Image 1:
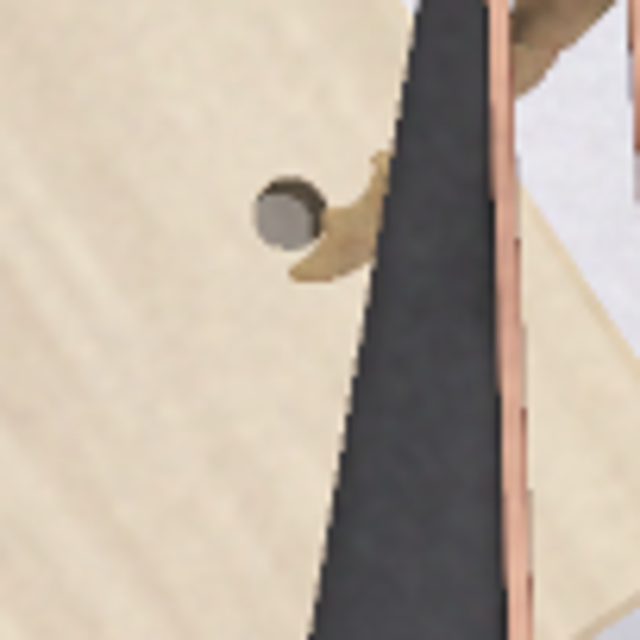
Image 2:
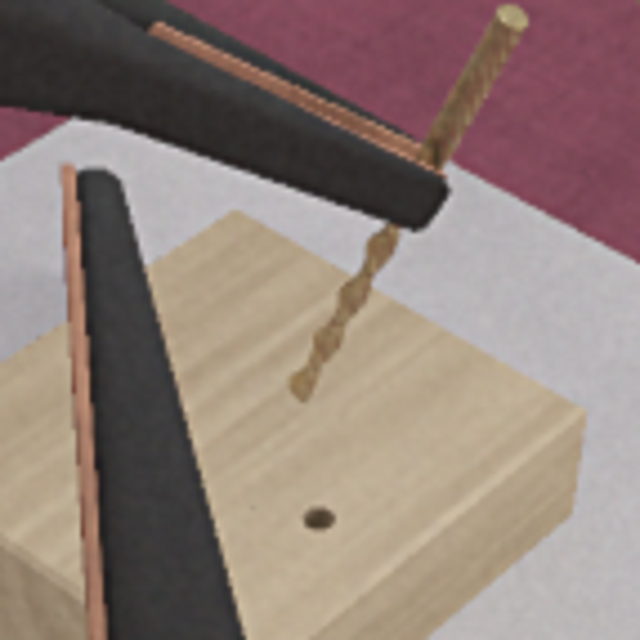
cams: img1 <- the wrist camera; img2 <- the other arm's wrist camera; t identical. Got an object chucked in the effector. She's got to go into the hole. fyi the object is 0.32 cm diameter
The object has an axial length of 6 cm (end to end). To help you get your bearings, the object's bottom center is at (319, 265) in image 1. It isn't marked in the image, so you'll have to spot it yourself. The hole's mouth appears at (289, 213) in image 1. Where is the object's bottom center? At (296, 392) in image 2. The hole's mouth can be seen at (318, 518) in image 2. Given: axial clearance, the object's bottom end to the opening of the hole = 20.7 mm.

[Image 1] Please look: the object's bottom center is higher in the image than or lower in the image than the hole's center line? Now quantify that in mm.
Lower, 3.5 mm
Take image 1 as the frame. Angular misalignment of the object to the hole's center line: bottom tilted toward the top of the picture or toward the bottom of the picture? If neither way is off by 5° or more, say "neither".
Down
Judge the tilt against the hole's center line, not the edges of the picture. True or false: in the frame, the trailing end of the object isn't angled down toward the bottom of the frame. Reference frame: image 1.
True
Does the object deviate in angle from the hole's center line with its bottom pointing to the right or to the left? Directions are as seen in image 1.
Left
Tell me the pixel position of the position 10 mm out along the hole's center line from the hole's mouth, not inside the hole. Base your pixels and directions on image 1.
(299, 203)
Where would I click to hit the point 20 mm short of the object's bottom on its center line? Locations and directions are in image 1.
(448, 124)
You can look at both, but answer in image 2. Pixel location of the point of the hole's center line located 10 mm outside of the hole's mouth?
(322, 455)
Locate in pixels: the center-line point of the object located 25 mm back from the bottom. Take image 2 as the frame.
(379, 248)
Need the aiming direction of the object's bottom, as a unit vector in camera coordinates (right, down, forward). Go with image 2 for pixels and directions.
[-0.35, 0.62, 0.70]
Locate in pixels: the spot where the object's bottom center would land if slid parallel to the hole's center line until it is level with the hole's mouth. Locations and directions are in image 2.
(290, 525)
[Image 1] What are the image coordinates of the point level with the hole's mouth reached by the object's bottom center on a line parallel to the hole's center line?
(297, 280)
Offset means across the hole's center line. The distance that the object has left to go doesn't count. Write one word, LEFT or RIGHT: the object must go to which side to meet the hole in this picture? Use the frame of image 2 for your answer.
RIGHT
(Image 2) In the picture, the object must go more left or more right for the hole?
More right
